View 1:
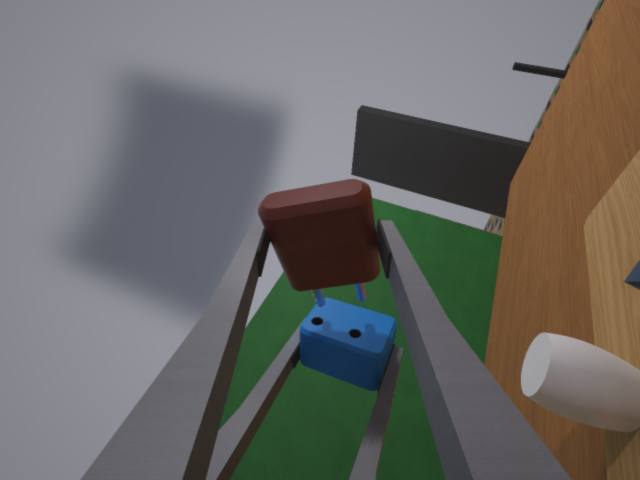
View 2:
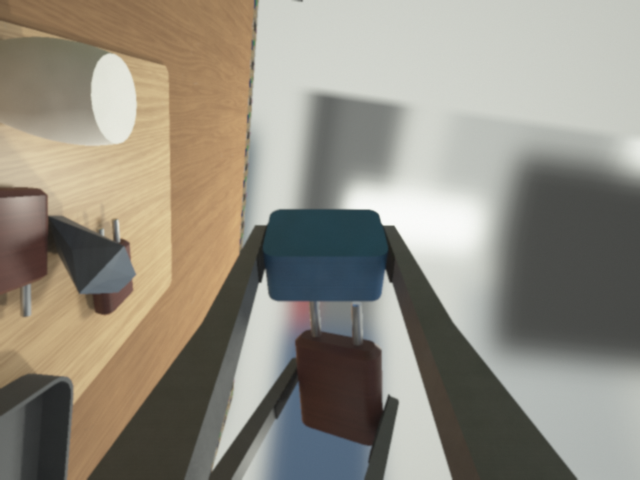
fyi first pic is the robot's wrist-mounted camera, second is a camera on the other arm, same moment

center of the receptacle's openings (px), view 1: [335, 327]
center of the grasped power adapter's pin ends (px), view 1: [341, 300]
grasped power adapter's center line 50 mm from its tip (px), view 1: [320, 224]
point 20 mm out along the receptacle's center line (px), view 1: [337, 292]
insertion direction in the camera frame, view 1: [-0.01, 0.88, 0.48]
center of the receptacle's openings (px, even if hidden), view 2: [336, 287]
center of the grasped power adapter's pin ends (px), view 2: [334, 299]
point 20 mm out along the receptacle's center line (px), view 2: [335, 322]
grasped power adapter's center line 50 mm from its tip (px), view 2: [339, 402]
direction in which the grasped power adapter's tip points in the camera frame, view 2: [-0.06, -0.96, -0.26]
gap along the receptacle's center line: 12.0 mm
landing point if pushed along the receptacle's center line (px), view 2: [335, 278]
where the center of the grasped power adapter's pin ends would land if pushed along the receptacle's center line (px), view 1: [340, 320]
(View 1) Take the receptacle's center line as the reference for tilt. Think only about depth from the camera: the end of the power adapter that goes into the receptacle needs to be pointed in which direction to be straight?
Toward the camera
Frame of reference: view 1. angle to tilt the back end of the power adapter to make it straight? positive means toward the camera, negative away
-19°
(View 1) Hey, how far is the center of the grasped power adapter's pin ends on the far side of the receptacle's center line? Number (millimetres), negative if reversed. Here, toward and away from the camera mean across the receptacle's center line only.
4.5
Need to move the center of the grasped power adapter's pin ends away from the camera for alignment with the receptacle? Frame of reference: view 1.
no
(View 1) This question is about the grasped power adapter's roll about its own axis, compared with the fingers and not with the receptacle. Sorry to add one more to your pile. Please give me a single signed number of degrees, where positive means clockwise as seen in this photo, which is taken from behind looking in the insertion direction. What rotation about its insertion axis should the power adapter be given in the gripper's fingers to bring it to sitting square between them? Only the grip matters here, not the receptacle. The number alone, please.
2
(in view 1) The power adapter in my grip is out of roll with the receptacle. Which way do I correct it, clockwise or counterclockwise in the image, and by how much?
Clockwise, by 25°.
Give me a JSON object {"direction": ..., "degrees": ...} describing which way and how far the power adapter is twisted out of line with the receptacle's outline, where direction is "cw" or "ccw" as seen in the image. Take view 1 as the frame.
{"direction": "ccw", "degrees": 25}
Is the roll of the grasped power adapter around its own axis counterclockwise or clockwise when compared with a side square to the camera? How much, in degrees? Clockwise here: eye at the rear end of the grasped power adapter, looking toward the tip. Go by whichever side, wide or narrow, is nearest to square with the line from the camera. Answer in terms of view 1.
clockwise, 9°
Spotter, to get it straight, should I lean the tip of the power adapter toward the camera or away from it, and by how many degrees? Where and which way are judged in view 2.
Toward the camera, 21°
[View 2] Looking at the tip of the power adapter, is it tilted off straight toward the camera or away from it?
Away
